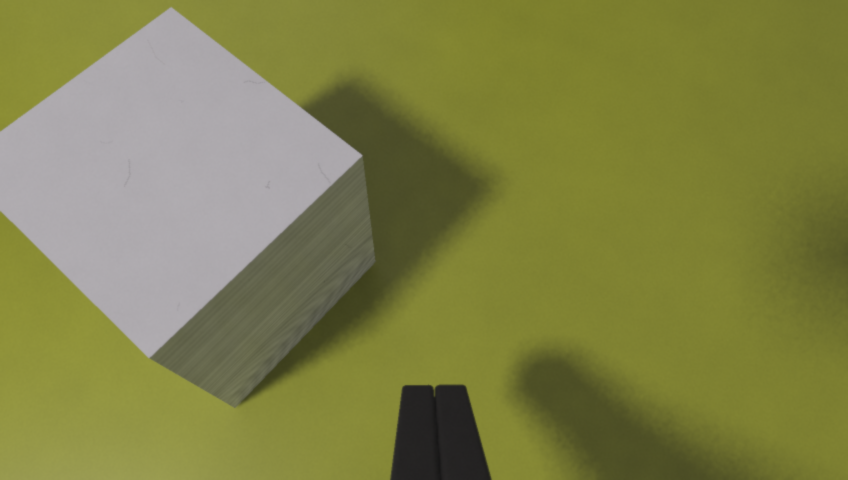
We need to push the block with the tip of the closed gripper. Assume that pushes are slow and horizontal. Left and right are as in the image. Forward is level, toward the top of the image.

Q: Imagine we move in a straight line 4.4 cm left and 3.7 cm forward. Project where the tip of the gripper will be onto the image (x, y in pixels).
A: (233, 238)

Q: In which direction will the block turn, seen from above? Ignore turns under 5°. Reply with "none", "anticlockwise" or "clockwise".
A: none
